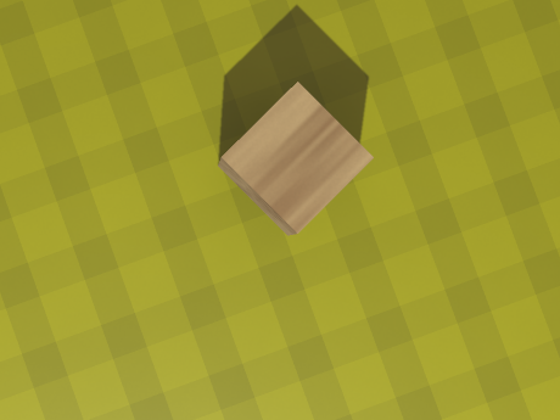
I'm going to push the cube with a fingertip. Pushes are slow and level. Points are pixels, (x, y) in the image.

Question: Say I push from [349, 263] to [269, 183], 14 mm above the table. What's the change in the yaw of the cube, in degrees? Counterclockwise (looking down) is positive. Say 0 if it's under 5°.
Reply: -30
